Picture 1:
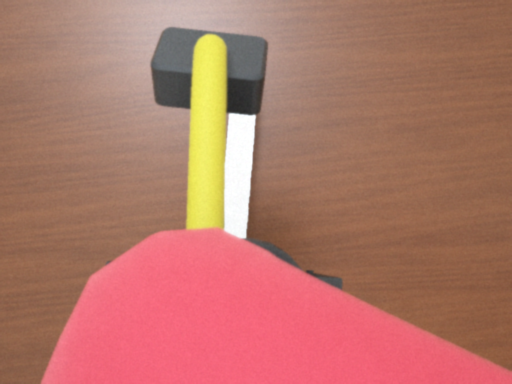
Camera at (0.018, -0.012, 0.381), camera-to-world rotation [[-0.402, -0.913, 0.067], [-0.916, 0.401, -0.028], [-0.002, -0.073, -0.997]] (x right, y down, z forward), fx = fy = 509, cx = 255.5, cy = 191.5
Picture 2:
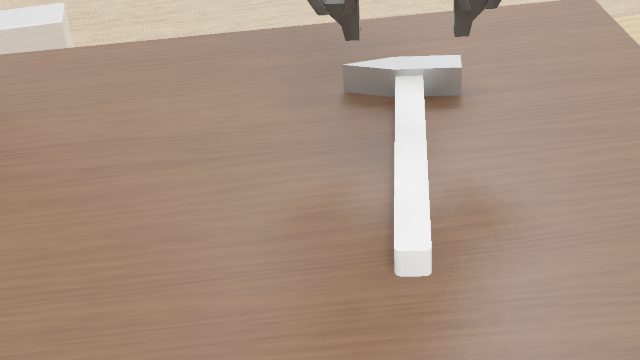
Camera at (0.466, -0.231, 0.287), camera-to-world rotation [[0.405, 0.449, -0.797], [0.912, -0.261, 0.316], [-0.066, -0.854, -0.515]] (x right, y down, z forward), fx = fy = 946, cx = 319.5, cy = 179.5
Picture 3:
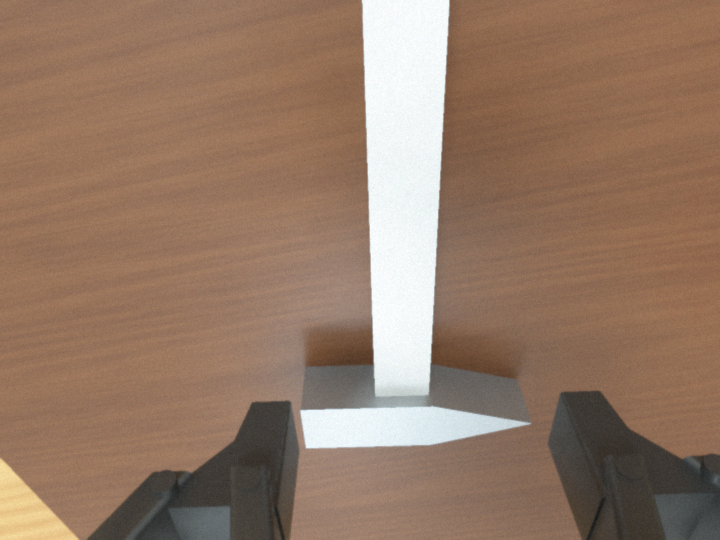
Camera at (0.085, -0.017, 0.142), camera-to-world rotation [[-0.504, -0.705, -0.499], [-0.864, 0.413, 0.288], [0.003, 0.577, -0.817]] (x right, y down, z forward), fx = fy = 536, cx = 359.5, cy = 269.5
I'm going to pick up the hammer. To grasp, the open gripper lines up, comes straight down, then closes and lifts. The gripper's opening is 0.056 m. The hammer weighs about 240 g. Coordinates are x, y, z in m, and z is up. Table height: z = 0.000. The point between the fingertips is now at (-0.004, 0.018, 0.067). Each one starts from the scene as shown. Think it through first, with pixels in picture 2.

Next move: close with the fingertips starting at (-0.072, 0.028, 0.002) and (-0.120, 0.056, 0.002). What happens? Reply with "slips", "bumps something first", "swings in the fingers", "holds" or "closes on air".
Open fingertips: (373, 85) and (378, 52)
Their height above the table: 0.002 m
Way in: a finger hits the hammer at (384, 60).
Answer: bumps something first

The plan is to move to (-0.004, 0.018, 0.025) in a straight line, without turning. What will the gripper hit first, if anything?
Path of the gripper's tip: (406, 32) to (407, 96)
Height above the table: 0.067 m to 0.025 m
Nothing is in the way.
Answer: Nothing

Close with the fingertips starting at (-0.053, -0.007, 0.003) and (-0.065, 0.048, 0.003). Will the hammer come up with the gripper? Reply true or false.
Open fingertips: (339, 105) and (403, 80)
Their height above the table: 0.003 m
Way in: a finger hits the hammer at (411, 61).
Answer: false

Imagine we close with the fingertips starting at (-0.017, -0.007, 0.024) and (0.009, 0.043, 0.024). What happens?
Open fingertips: (363, 98) and (453, 96)
Their height above the table: 0.024 m
Way in: clear.
Between the pads: nothing. They close 0.008 m short of it.
Answer: The fingers miss it, and close on air.

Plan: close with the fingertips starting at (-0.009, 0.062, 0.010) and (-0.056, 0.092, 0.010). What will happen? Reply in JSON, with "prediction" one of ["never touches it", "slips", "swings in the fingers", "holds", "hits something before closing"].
Open fingertips: (463, 96) and (465, 61)
Their height above the table: 0.010 m
Way in: clear.
The fingers overlap it by 0.010 m from their tips.
Width at the pads: 0.020 m
Once gripped, the pads press on it head-on.
Weight: about 240 g
Center of mass: (412, 86), 0.035 m horizontally from the middle of where it's gripped
The pads can hold that.
Answer: {"prediction": "holds"}
